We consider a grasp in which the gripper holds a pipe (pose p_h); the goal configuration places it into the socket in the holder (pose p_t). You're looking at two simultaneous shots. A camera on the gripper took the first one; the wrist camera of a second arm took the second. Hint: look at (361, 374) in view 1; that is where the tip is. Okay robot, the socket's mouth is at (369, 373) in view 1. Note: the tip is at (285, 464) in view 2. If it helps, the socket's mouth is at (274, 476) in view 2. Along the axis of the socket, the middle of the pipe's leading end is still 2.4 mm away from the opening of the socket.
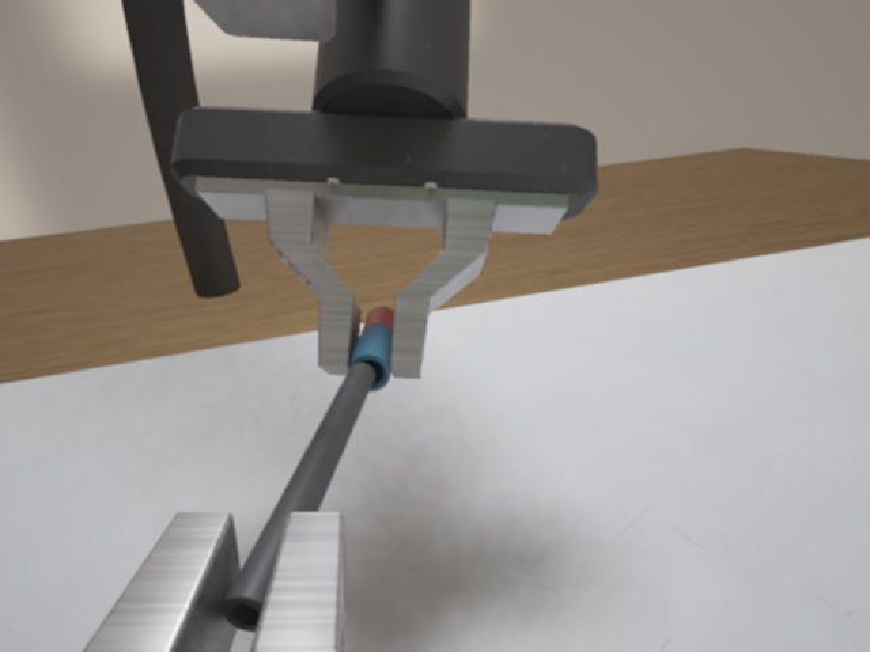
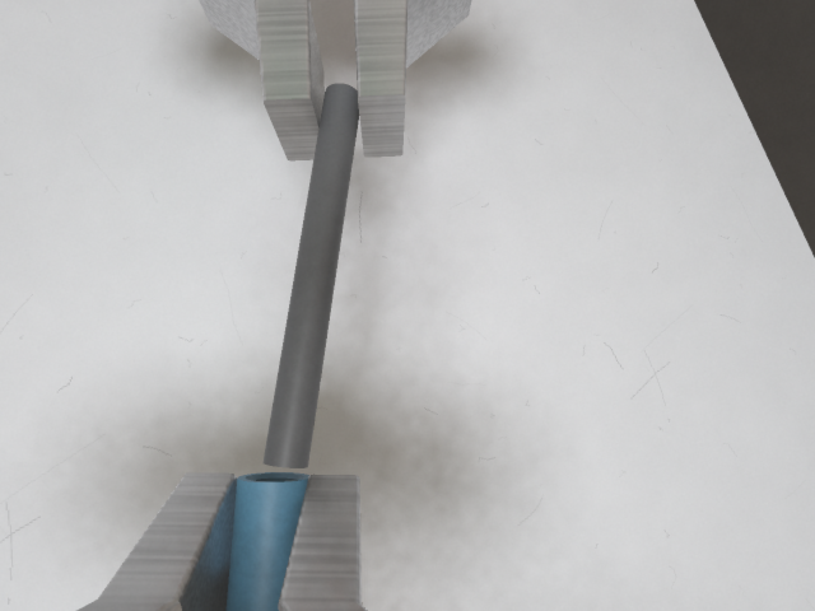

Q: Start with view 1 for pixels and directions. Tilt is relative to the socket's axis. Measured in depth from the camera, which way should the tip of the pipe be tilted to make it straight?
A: Away from the camera
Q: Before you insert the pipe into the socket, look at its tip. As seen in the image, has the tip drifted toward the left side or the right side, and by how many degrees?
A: The right side, 5 degrees
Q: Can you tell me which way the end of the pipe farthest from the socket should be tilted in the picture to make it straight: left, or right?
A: Right
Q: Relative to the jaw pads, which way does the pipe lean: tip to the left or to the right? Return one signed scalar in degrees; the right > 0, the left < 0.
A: +9
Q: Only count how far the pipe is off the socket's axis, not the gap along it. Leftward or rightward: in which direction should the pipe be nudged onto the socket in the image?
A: Rightward
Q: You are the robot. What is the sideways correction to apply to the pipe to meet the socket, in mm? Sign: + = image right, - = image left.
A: +2.2 mm
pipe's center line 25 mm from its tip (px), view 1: (340, 418)
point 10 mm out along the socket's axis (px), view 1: (365, 389)
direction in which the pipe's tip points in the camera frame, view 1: [0.12, -0.41, 0.91]
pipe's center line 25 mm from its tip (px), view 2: (305, 338)
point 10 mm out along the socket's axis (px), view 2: (278, 423)
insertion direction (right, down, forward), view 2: [-0.02, 0.98, -0.21]
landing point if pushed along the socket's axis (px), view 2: (284, 477)
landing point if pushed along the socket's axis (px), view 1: (362, 371)
